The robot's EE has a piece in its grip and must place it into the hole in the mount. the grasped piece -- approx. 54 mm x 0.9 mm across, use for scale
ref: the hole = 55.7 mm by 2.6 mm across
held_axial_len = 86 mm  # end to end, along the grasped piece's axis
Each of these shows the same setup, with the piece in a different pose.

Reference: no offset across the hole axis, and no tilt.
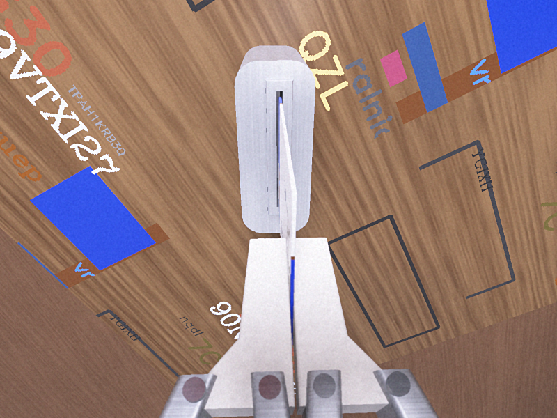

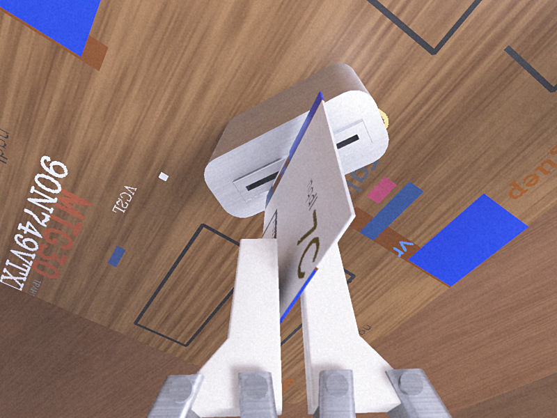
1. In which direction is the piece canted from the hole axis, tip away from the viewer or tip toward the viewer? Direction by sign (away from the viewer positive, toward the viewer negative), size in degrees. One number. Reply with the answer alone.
-2
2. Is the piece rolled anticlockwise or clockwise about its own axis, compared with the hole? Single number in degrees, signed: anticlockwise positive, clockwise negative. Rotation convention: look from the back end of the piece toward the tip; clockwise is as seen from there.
37

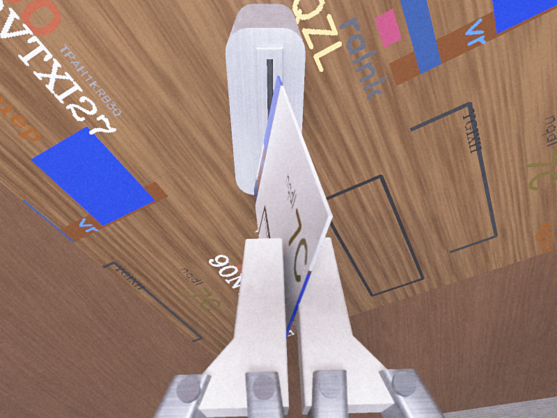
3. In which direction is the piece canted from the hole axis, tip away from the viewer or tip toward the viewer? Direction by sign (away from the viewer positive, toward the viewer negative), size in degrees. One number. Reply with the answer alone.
0
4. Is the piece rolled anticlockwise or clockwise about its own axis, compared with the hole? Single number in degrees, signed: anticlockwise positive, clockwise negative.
-12

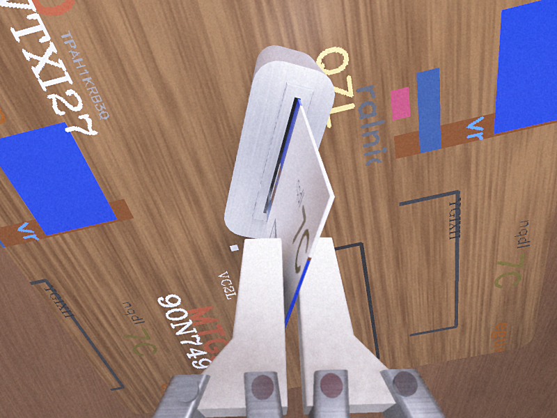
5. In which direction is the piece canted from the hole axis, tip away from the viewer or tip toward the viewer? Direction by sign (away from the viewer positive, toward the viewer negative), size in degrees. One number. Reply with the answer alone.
0
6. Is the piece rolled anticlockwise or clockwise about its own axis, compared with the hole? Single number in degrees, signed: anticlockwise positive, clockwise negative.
0

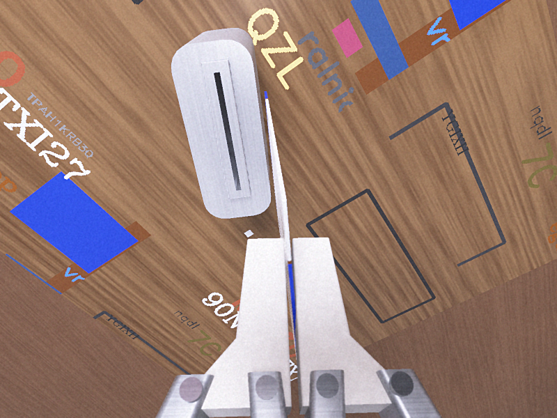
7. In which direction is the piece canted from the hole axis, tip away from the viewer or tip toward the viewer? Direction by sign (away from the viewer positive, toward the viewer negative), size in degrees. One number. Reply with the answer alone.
-1
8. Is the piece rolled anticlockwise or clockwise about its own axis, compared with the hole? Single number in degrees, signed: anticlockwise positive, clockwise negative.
-1

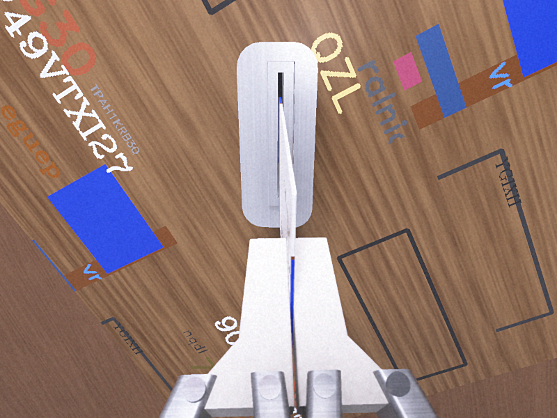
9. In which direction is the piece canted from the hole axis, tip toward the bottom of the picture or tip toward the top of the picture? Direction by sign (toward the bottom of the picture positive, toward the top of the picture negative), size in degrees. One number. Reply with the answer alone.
-7
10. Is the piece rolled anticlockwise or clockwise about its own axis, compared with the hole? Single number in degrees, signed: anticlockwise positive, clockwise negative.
0

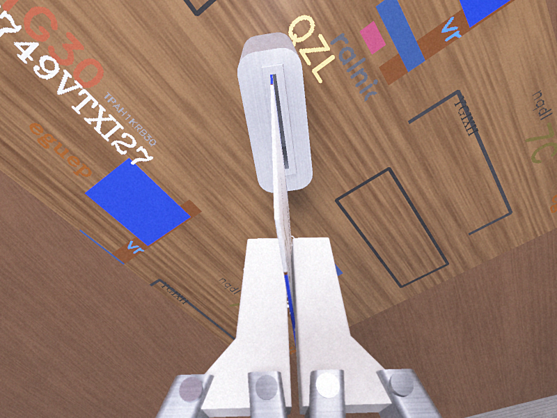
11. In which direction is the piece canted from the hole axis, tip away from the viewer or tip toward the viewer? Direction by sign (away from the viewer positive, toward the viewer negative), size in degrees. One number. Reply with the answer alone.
-5
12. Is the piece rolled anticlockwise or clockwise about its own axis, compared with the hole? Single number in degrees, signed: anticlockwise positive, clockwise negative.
-1

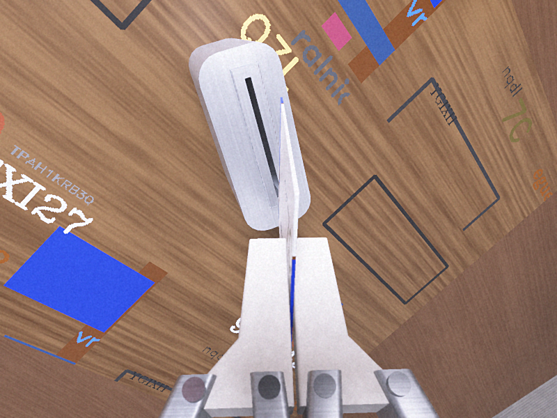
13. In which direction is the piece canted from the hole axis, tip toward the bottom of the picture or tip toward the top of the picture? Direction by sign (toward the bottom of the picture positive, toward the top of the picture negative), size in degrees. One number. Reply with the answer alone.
-3
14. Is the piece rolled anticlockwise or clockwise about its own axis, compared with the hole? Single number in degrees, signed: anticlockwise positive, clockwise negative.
-15
